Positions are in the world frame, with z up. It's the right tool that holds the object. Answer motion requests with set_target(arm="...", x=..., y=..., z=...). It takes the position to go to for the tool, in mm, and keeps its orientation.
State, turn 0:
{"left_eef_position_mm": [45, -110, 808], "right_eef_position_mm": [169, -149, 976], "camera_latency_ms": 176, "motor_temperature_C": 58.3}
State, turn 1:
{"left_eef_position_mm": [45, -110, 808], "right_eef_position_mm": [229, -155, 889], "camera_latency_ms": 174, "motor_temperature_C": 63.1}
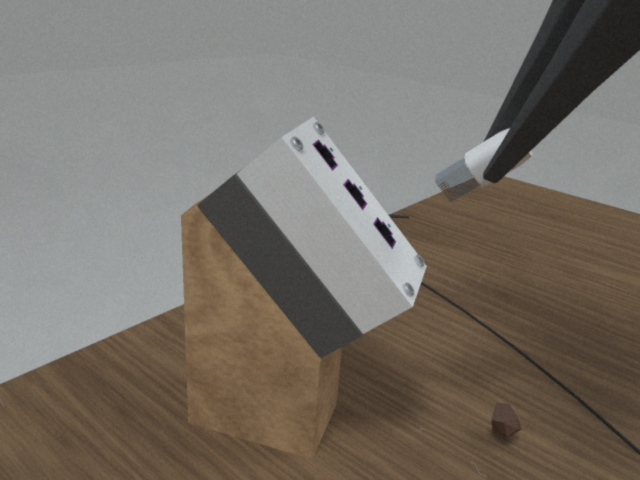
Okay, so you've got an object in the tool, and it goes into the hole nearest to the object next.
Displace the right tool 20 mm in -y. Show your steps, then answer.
Now at [229, -155, 889]
Move by [0, -20, 0]
x: 229 + 0 = 229
y: -155 - 20 = -175
z: 889 + 0 = 889
Answer: set_target(arm="right", x=229, y=-175, z=889)
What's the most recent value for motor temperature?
63.1 C
